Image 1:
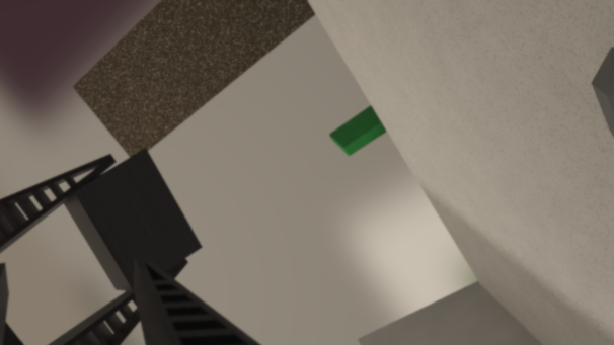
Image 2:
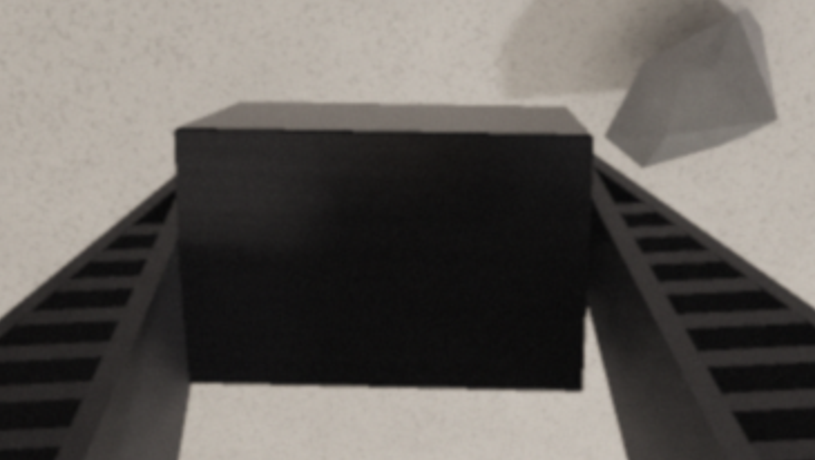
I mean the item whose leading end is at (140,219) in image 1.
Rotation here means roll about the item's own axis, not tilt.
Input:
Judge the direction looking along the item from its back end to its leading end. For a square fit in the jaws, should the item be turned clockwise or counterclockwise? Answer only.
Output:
clockwise

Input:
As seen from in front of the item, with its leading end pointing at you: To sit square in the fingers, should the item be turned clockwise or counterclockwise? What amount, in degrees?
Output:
counterclockwise, 4.9°

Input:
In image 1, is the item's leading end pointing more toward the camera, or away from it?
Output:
toward
